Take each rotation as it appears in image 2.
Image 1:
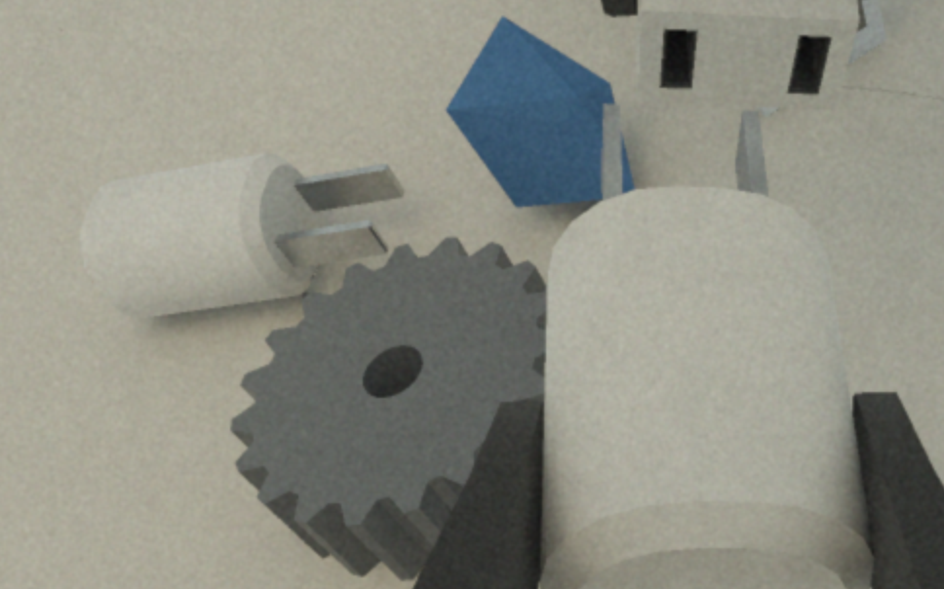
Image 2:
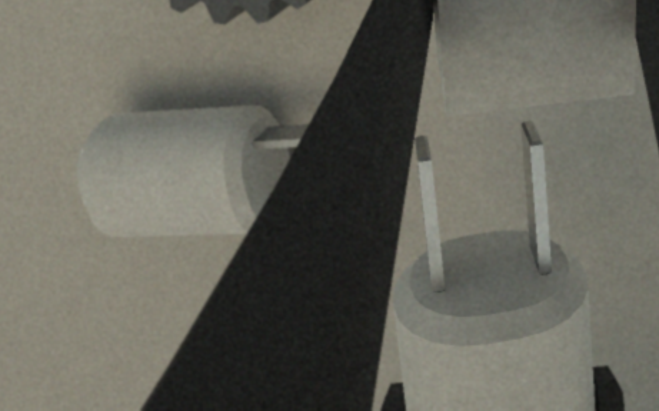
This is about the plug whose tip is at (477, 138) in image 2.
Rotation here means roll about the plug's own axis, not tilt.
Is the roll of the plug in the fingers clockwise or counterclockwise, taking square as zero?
counterclockwise
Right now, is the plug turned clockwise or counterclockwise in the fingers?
counterclockwise
